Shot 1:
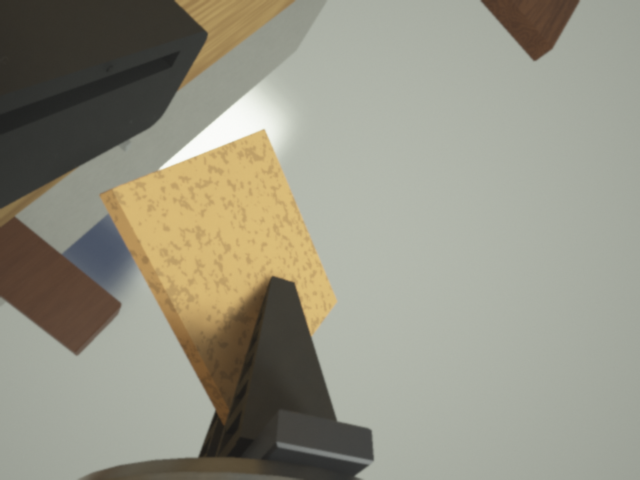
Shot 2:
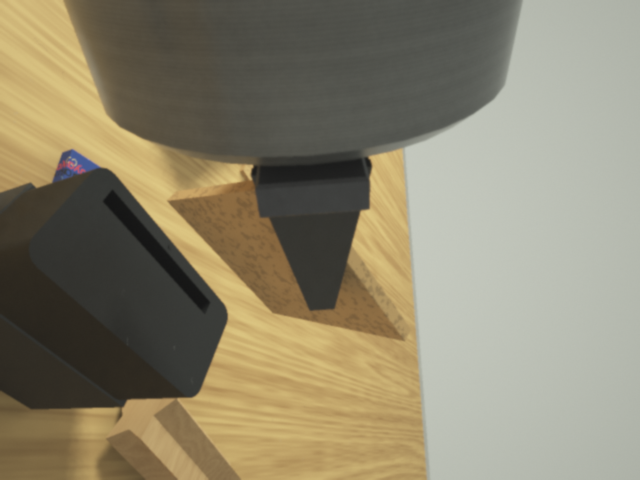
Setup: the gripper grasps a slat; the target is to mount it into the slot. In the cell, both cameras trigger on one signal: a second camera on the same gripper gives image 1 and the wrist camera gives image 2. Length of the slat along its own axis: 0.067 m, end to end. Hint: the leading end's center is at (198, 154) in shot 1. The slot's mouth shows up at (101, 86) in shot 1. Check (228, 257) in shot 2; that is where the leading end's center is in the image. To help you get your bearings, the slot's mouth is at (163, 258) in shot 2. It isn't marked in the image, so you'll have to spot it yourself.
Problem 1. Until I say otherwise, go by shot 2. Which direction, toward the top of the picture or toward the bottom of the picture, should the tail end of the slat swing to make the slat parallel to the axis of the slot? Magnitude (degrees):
Up, 7 deg
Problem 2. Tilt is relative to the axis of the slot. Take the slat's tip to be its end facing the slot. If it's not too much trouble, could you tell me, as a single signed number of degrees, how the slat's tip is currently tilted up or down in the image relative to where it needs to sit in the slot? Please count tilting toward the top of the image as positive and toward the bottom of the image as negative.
+7°
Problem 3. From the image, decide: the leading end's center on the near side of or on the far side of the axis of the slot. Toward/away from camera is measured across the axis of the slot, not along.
Far side
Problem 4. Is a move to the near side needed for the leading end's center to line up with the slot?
Yes
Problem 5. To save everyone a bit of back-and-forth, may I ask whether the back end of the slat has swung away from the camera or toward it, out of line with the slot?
Toward
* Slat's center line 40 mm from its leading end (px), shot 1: (257, 280)
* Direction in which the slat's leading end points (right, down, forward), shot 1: [-0.37, -0.89, -0.26]
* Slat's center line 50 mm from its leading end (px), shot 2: (317, 264)
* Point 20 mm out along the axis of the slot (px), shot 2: (203, 250)
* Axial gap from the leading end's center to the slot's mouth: 28.0 mm
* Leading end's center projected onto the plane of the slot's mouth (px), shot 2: (172, 267)
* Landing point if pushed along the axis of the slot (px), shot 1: (117, 80)
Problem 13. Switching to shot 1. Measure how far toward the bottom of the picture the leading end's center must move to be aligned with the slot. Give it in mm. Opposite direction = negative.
4.0
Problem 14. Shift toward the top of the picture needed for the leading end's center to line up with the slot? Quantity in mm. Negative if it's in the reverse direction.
-4.0
